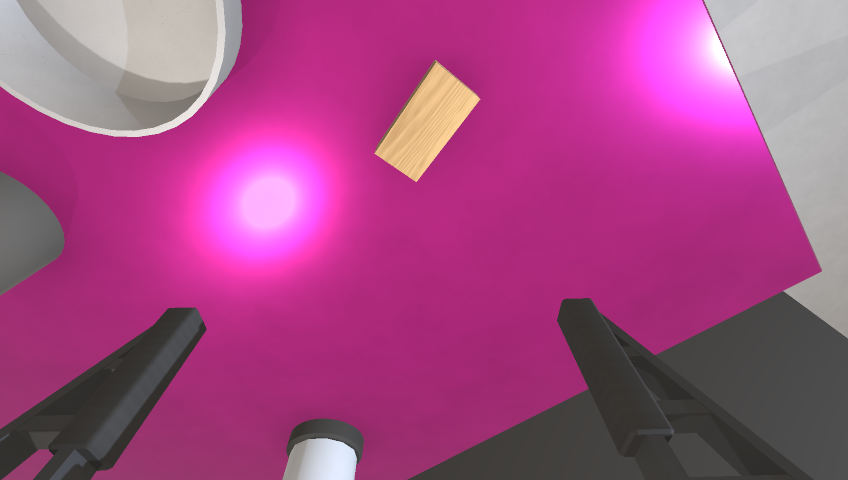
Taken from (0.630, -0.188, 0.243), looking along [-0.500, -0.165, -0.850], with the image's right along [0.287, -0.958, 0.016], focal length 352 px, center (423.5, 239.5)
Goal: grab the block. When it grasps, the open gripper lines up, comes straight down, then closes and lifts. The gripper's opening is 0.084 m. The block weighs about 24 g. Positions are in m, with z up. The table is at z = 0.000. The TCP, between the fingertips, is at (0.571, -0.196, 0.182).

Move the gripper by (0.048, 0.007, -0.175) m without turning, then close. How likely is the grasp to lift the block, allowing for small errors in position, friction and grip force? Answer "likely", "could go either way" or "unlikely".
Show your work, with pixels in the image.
Open fingertips: (343, 44) and (486, 42)
Their height above the table: 0.006 m
Way in: clear.
Between the pads: nothing. They close 0.007 m to the side of it.
Answer: unlikely

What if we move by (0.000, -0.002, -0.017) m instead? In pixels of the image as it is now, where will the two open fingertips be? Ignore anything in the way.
(241, 275) and (543, 269)

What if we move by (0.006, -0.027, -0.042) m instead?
(350, 235) and (595, 229)
